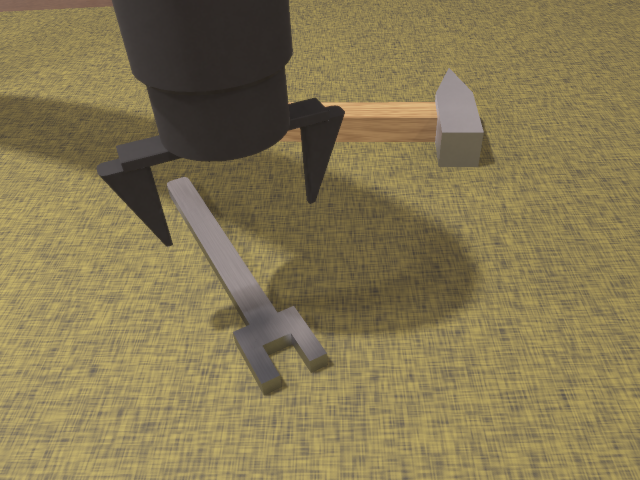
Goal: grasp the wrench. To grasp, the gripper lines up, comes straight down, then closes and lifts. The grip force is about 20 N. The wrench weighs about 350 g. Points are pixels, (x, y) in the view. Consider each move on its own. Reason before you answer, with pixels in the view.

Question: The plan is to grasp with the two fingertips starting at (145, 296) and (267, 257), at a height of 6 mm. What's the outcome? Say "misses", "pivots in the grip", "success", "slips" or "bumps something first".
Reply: Way in: clear.
The fingers overlap it by 4 mm from their tips.
Width at the pads: 17 mm
Once gripped, the pads press on it head-on.
Weight: about 350 g
Center of mass: (230, 269), 1 mm horizontally from the middle of where it's gripped
The pads can hold that.
Answer: success

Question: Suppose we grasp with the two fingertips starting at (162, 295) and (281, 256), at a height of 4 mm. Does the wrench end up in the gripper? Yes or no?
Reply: Way in: clear.
The fingers overlap it by 7 mm from their tips.
Width at the pads: 17 mm
Once gripped, the pads press on it head-on.
Weight: about 350 g
Center of mass: (230, 269), 2 mm horizontally from the middle of where it's gripped
The pads can hold that.
Answer: Yes
